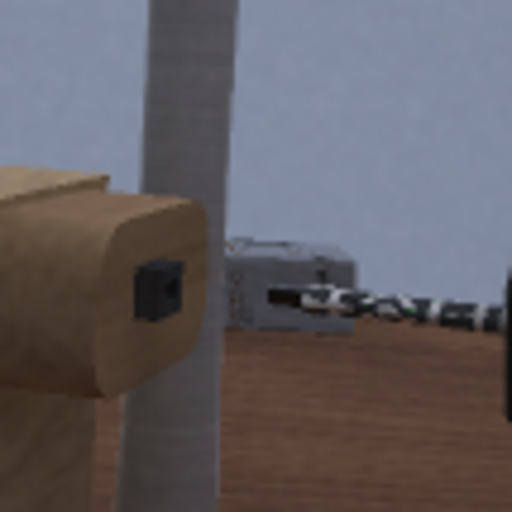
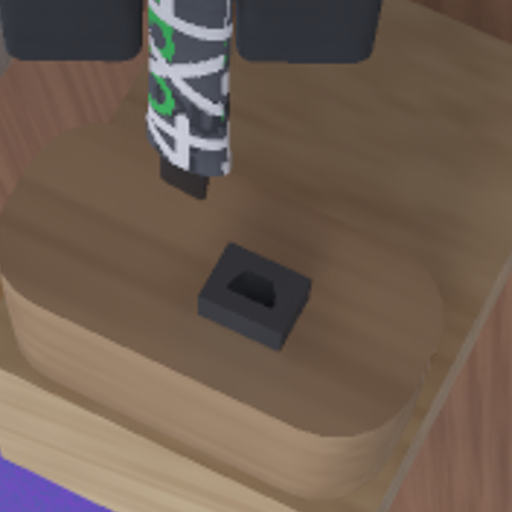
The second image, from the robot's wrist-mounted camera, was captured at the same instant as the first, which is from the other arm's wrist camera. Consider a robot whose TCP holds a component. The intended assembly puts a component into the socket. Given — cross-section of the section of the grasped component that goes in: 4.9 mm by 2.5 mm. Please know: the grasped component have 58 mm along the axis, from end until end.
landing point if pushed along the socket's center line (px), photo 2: (187, 252)
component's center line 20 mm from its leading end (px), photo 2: (189, 33)
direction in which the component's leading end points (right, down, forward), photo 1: [-0.95, -0.05, 0.31]
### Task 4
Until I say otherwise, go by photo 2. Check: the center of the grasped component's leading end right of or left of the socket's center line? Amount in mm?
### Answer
left, 6.9 mm
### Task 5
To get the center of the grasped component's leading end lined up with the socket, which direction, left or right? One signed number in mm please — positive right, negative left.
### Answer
6.9
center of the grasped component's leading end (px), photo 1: (272, 294)
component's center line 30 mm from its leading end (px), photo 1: (493, 319)
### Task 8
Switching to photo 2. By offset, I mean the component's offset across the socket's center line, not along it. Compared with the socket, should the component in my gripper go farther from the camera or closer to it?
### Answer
It should go closer to the camera.
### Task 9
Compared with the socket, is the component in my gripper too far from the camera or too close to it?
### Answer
It's too far from the camera.
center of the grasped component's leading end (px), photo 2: (188, 183)
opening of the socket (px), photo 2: (255, 287)
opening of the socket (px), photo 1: (171, 291)
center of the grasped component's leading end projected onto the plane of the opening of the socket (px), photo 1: (189, 285)
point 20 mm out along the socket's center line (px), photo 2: (266, 168)
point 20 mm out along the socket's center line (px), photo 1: (316, 306)
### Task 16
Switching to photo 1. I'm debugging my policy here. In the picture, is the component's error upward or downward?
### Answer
Upward
